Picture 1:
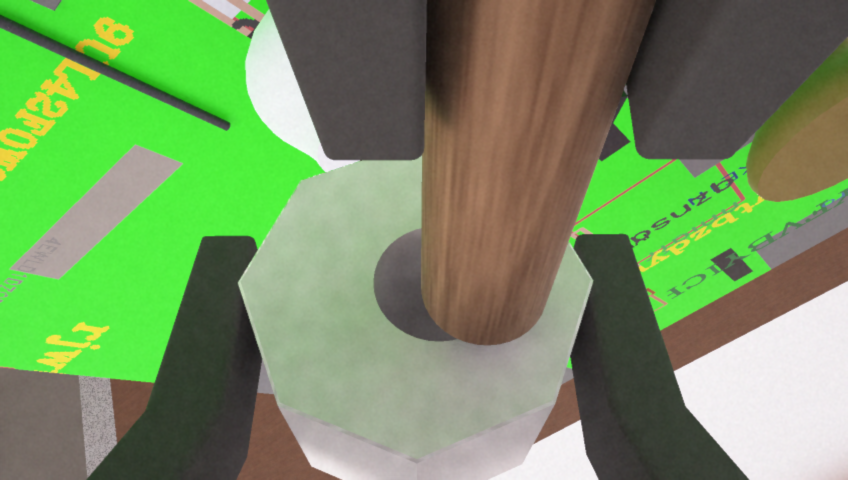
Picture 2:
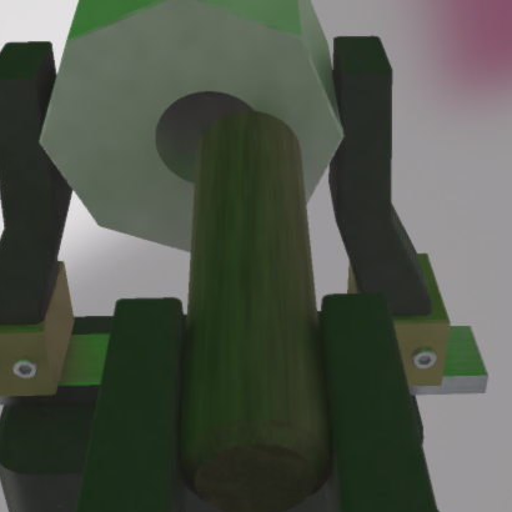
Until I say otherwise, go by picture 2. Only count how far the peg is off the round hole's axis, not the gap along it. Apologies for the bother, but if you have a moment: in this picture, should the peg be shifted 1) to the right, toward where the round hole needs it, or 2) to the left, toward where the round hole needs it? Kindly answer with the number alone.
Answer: 2
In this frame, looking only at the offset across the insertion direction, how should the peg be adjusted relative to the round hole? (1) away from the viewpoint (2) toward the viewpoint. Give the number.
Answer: 2
